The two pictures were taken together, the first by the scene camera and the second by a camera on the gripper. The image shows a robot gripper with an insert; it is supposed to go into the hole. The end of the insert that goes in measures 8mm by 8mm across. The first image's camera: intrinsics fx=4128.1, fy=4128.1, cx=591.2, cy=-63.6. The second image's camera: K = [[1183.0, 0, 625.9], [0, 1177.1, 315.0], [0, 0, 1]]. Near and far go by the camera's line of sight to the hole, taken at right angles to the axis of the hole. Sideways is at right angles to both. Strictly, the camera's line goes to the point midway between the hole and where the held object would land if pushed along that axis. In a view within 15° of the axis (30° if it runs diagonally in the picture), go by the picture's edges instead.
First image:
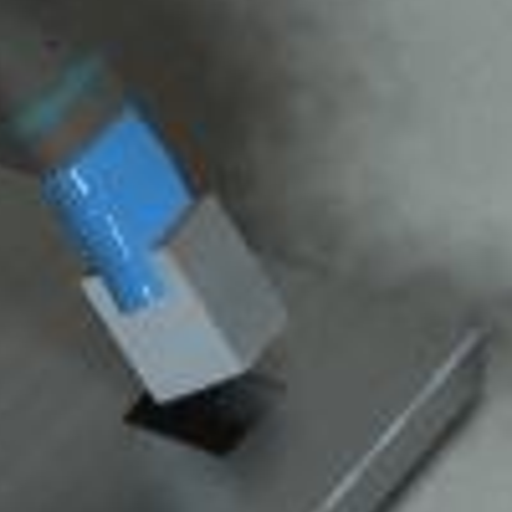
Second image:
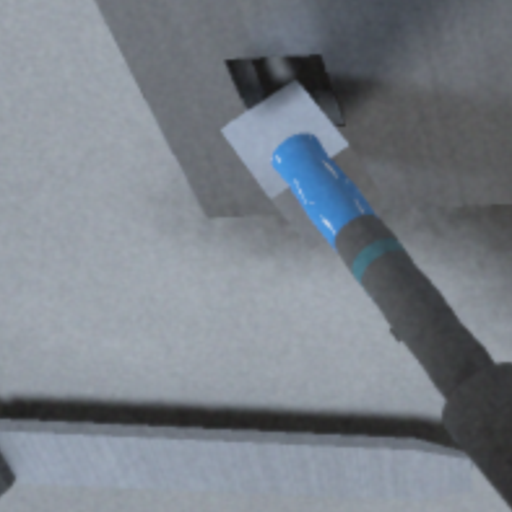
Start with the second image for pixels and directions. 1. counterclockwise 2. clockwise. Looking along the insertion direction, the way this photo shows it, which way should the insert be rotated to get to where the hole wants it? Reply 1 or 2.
2

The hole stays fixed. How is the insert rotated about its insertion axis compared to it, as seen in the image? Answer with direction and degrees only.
counterclockwise 11 degrees

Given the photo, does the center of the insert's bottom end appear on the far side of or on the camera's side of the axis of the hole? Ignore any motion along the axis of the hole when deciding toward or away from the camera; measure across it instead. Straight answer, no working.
Far side

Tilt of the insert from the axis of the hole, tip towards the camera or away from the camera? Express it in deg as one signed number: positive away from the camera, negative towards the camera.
16

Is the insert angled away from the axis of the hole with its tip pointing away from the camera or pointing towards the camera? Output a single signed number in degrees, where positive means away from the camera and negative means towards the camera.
16
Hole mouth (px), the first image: (204, 402)
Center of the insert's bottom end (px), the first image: (224, 360)
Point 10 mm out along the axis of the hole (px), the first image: (197, 293)
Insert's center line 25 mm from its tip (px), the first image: (38, 68)
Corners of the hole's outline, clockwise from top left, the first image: (186, 350), (287, 386), (223, 456), (121, 419)
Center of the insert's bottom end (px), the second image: (277, 130)
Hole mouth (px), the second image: (286, 94)
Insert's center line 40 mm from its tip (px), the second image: (507, 429)
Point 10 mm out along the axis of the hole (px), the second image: (268, 172)
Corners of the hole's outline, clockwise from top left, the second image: (225, 60), (320, 55), (344, 125), (255, 130)
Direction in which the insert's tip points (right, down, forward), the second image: [-0.58, -0.64, 0.51]
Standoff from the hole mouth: 3 mm
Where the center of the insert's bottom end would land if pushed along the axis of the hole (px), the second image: (282, 107)
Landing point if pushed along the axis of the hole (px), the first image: (227, 393)

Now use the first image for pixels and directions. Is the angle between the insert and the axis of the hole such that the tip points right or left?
Right
